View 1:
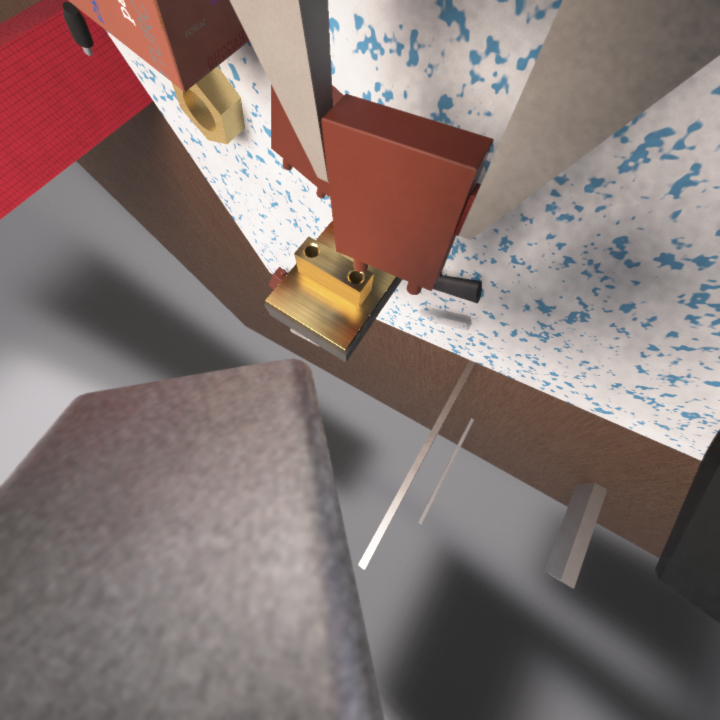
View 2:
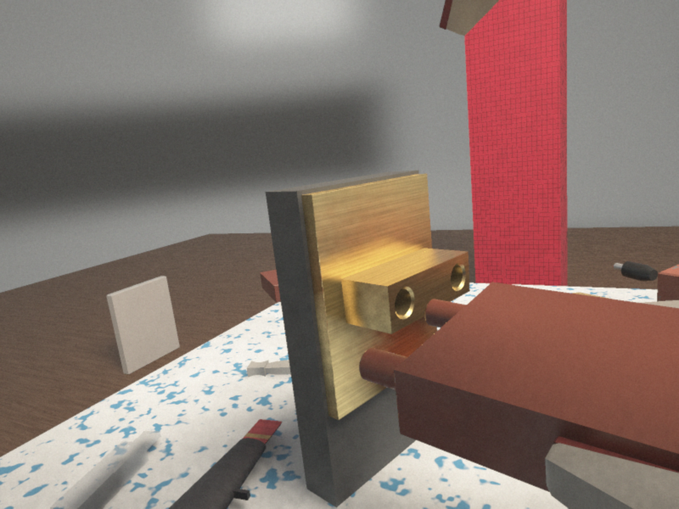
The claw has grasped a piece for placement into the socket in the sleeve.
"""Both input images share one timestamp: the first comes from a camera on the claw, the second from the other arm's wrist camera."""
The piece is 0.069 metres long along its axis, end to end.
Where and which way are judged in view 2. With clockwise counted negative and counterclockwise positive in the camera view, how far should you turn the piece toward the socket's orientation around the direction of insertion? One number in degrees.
-4°
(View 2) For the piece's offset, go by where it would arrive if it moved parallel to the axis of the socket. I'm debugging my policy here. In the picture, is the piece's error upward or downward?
Downward
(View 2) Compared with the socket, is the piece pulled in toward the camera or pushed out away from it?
Pulled in
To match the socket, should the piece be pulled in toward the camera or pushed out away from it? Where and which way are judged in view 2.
Pushed out
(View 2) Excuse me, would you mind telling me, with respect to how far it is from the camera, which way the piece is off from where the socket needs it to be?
Too near the camera
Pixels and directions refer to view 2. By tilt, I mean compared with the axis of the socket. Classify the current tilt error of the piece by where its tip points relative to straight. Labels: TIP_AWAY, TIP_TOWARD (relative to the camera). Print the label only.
TIP_TOWARD
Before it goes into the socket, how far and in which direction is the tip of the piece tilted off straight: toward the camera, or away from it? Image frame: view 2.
6° toward the camera
